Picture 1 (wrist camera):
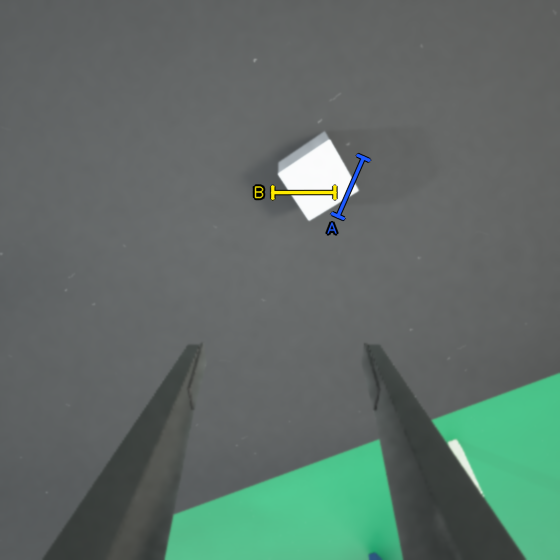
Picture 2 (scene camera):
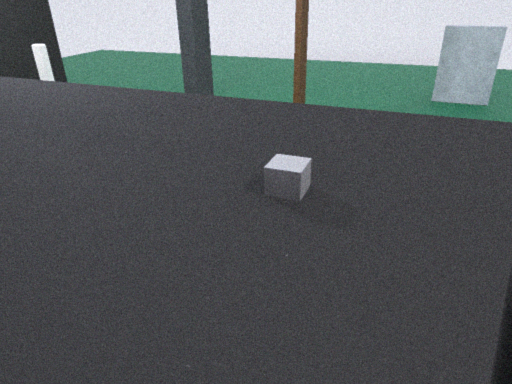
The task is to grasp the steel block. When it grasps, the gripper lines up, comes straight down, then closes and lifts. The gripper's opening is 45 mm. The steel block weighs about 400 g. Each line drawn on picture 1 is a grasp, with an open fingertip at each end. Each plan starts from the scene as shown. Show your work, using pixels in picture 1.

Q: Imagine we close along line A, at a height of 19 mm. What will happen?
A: Open fingertips: [338, 216] and [363, 157]
Way in: clear.
The fingers overlap it by 14 mm from their tips.
They meet a corner or a slope.
That's too steep for friction to hold.
Answer: It slips out as the fingers close.

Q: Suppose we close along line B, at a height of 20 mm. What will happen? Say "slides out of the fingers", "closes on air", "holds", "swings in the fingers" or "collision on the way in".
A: Open fingertips: [272, 192] and [334, 192]
Way in: a finger hits the steel block at [337, 192].
Answer: collision on the way in
